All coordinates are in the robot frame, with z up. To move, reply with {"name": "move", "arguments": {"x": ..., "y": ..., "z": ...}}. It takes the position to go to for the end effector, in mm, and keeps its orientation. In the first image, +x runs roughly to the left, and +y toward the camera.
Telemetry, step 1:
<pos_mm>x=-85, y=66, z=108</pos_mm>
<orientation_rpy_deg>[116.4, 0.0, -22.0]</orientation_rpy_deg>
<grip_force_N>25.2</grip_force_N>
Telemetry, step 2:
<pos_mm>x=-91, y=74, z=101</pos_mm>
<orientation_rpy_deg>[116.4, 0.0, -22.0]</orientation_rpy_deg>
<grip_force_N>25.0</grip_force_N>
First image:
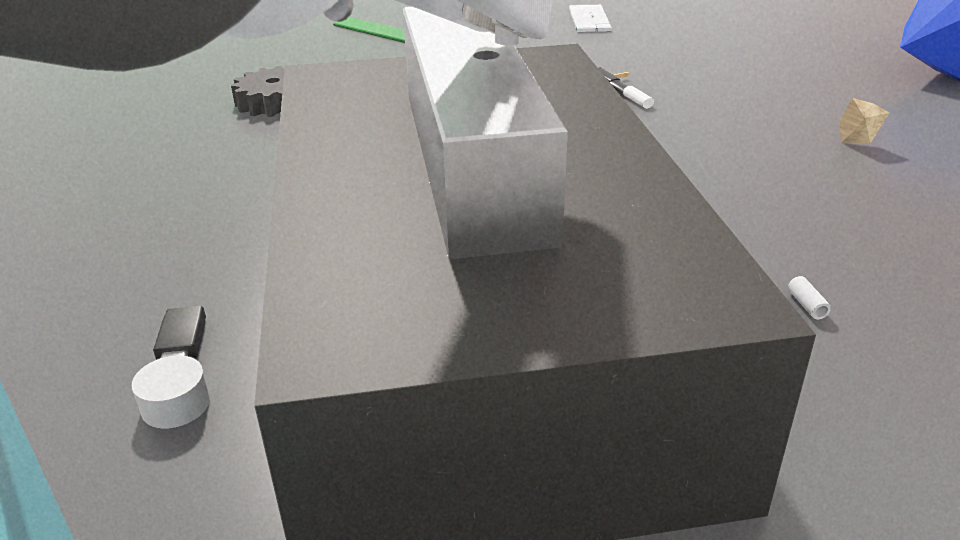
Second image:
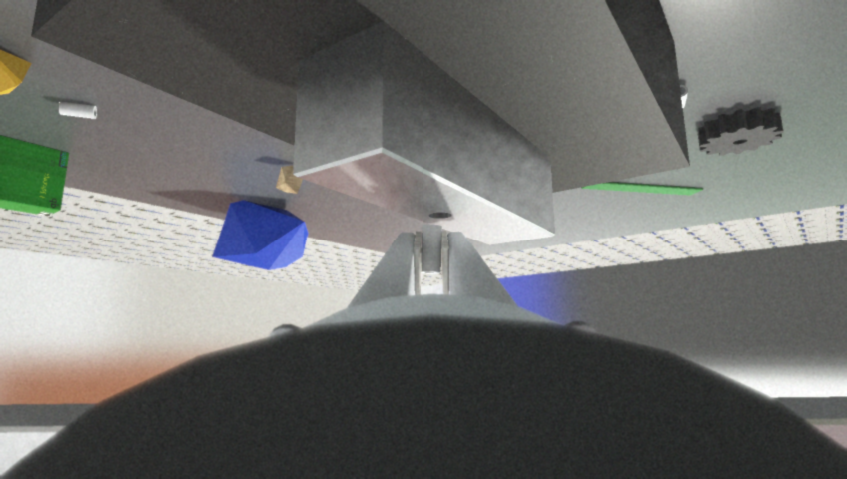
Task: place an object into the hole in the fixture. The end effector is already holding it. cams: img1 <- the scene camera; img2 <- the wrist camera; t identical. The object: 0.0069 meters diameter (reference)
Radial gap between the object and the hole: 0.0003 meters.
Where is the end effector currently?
x=-91, y=74, z=101
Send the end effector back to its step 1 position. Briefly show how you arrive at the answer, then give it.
Now at x=-91, y=74, z=101
Move by x=6, y=-8, z=7
x: -91 + 6 = -85
y: 74 - 8 = 66
z: 101 + 7 = 108
=> {"name": "move", "arguments": {"x": -85, "y": 66, "z": 108}}
